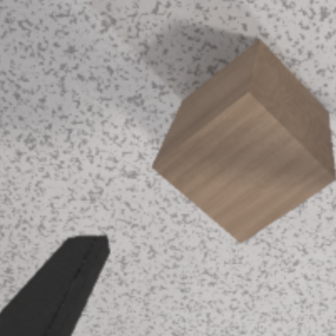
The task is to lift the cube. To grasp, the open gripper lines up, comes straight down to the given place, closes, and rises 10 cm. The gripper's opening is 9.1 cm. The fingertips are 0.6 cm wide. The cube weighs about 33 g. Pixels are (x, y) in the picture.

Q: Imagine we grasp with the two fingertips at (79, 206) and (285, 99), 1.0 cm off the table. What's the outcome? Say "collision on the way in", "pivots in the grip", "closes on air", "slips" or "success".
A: collision on the way in
